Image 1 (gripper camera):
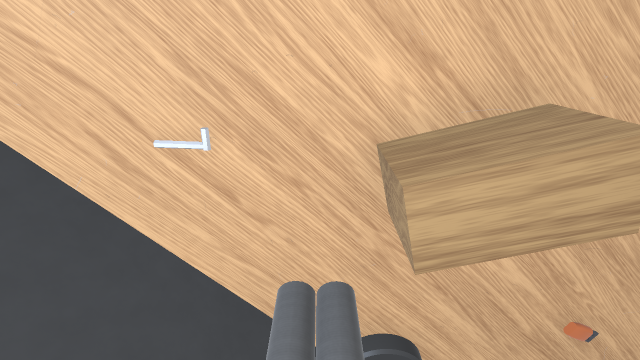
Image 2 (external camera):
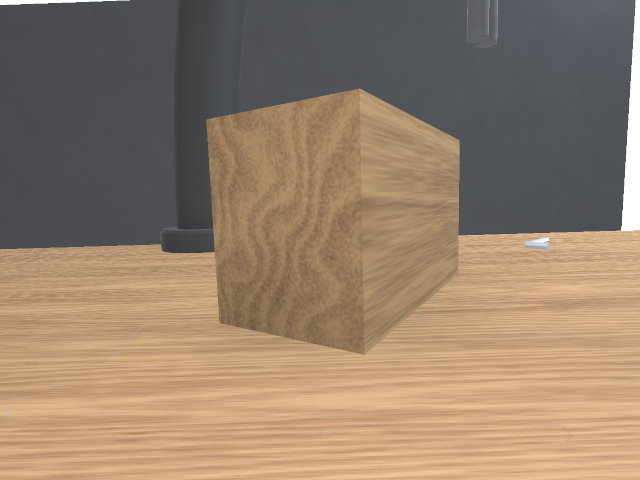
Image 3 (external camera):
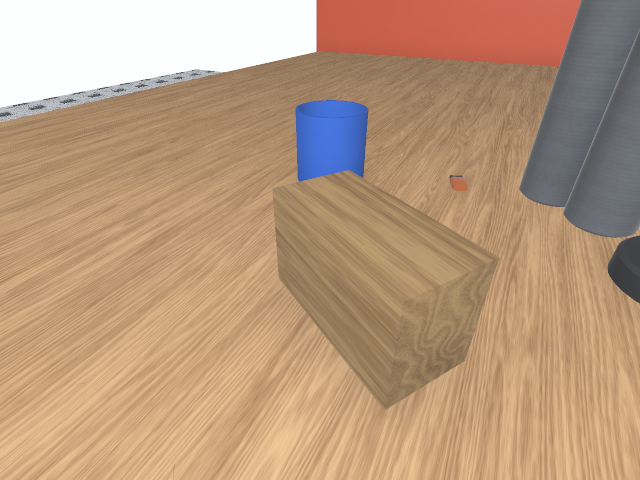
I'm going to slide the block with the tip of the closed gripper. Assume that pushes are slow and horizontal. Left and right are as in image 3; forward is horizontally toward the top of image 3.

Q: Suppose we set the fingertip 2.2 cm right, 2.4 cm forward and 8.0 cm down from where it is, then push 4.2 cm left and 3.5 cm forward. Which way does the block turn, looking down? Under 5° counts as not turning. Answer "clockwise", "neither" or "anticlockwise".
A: clockwise
